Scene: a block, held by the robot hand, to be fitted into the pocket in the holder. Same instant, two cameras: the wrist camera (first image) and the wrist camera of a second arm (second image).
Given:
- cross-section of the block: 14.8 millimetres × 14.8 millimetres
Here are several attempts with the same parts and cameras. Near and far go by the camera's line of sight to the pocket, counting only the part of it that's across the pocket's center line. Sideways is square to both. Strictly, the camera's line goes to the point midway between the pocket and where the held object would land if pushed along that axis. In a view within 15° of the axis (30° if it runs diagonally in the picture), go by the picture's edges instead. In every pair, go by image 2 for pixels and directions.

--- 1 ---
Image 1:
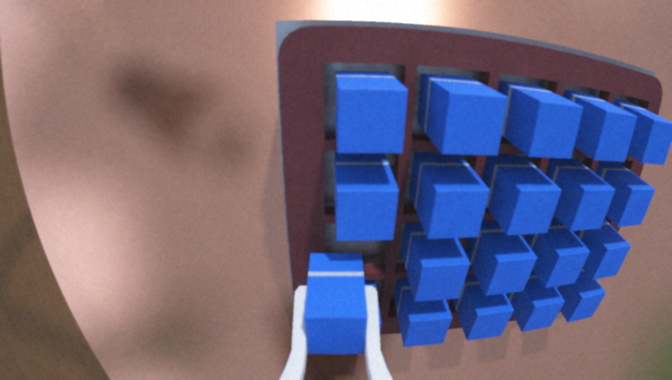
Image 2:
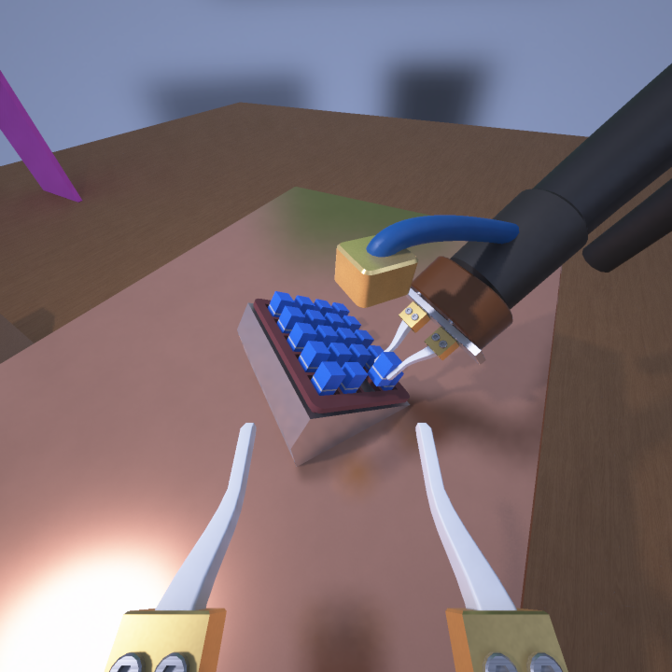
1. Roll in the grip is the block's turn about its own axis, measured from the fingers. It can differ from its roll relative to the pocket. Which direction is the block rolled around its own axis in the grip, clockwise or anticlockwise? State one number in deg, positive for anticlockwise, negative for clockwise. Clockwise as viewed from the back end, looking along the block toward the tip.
0
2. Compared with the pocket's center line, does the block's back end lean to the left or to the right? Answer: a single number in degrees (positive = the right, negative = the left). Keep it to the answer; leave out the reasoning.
0
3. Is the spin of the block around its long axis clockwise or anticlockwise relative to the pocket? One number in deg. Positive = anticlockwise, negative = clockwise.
0
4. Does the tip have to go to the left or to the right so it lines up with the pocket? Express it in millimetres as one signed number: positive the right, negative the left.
-6.1
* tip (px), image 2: [377, 379]

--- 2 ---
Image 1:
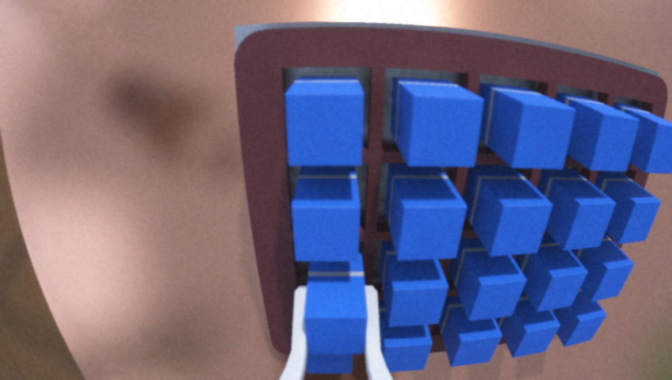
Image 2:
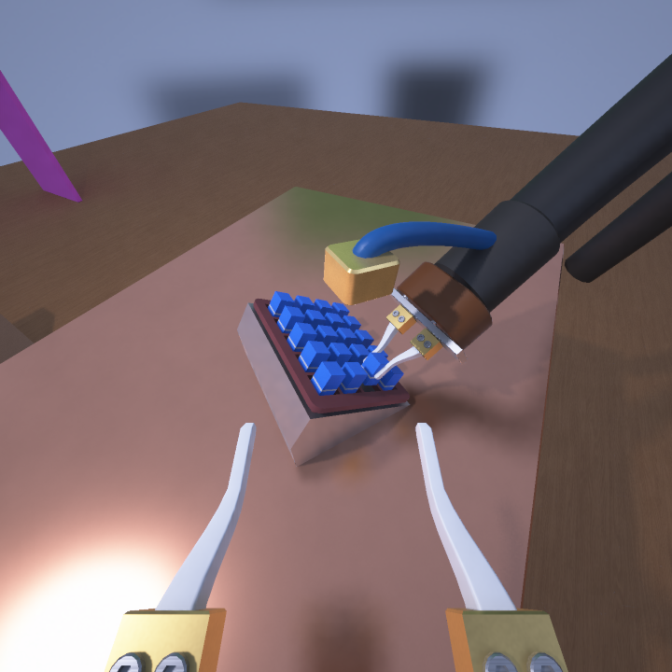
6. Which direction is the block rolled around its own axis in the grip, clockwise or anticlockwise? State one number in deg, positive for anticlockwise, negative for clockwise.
0
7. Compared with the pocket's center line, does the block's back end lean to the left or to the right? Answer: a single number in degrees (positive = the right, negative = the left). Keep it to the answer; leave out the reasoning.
0
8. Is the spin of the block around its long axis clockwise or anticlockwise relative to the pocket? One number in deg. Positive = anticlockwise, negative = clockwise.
0
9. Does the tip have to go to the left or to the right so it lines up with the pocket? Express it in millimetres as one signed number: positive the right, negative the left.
+2.0
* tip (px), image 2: [366, 379]

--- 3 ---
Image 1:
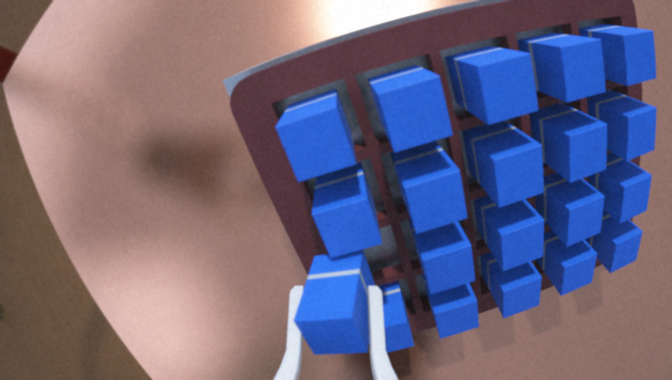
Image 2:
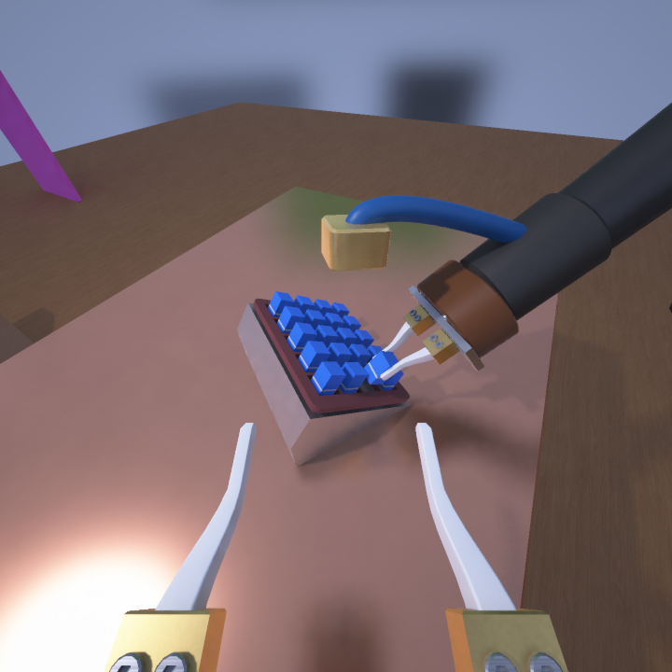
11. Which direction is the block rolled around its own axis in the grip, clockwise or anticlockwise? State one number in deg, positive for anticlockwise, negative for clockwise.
+18
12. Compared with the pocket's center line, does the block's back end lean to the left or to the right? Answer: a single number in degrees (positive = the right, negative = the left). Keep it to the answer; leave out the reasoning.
+9
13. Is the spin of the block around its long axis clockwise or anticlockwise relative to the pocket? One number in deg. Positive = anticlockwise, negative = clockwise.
-1
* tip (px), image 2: [372, 376]

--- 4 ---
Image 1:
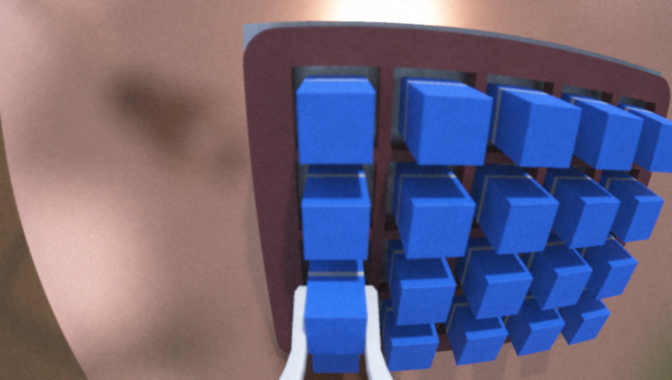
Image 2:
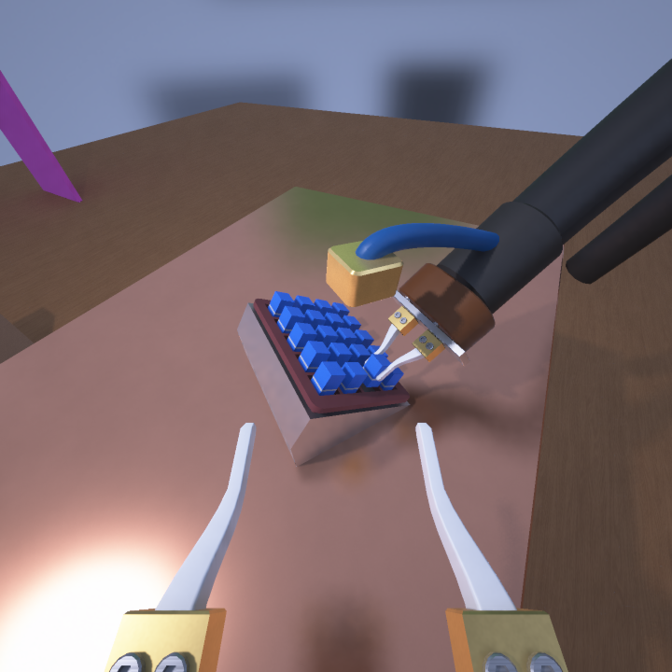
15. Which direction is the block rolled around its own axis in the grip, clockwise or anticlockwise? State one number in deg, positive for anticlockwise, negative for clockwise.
0
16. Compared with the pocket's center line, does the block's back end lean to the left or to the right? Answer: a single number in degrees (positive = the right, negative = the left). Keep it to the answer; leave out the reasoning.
0
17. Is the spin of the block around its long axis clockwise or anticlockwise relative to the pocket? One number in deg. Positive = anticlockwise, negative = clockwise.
0
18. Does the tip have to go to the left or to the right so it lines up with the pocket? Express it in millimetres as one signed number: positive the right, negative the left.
0.0
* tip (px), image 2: [367, 380]
